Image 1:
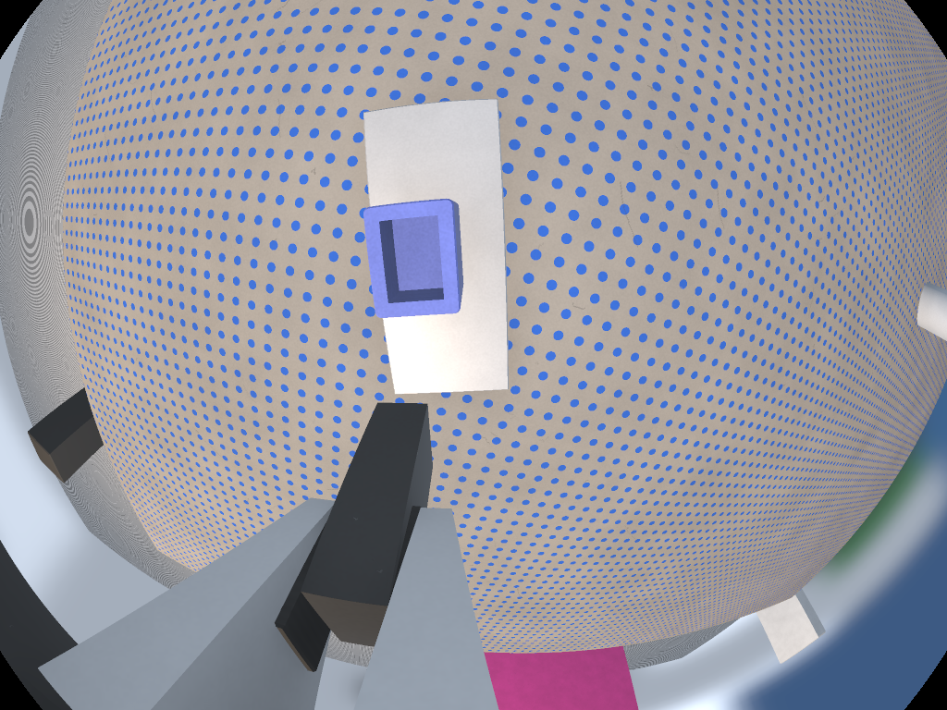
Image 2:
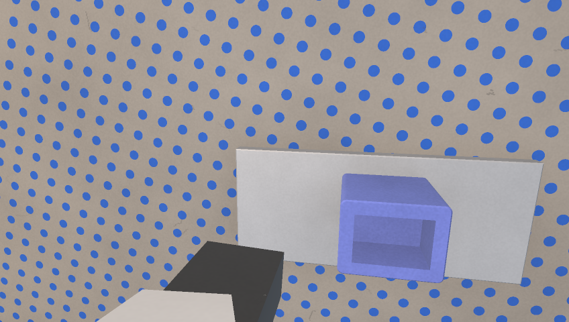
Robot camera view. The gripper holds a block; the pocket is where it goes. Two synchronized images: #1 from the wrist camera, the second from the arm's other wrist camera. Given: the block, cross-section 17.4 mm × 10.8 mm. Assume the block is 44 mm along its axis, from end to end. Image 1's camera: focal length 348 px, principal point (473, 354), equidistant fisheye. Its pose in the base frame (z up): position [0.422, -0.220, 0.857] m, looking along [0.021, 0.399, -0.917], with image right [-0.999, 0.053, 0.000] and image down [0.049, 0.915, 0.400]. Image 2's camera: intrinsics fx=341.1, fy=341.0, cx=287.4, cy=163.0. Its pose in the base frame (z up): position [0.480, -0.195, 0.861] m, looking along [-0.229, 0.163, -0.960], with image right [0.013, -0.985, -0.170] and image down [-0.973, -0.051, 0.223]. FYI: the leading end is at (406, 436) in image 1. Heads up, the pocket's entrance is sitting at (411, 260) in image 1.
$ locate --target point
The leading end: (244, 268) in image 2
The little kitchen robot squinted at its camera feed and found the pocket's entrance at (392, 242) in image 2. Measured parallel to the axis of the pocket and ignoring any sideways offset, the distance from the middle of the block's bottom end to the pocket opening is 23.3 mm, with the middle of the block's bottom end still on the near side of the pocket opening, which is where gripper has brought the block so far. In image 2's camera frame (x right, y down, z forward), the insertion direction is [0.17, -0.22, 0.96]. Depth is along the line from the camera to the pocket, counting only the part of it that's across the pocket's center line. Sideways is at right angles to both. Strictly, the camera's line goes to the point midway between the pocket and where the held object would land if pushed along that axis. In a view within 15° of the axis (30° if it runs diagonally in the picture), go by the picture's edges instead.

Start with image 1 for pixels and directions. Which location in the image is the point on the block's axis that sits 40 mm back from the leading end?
(365, 601)
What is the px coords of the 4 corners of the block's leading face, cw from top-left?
(377, 402), (427, 403), (432, 466), (388, 464)
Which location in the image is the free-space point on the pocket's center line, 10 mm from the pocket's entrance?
(403, 266)
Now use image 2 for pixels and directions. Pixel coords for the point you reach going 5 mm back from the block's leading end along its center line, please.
(237, 280)
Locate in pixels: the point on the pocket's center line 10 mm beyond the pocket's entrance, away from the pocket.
(397, 260)
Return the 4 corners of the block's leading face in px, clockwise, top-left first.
(207, 240), (284, 251), (281, 295), (207, 283)
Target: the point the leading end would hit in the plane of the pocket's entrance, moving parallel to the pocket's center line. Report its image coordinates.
(268, 226)
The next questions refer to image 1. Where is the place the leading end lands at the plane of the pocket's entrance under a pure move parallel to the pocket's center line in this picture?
(420, 386)
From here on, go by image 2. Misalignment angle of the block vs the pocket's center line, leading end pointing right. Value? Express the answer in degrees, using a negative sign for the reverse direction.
0
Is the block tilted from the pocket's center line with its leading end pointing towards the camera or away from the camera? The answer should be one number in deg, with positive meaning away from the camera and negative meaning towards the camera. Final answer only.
0
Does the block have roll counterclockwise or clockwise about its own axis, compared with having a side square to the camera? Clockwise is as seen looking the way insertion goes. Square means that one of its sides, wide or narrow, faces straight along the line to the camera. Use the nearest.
counterclockwise
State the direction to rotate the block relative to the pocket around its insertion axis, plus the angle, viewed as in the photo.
counterclockwise, 3°
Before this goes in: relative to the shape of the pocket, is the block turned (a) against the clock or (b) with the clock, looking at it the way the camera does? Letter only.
b
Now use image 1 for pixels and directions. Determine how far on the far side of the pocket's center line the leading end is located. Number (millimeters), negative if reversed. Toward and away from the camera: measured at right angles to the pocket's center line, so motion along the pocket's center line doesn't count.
30.7
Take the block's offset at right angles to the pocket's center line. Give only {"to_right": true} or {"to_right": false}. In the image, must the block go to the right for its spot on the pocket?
{"to_right": false}
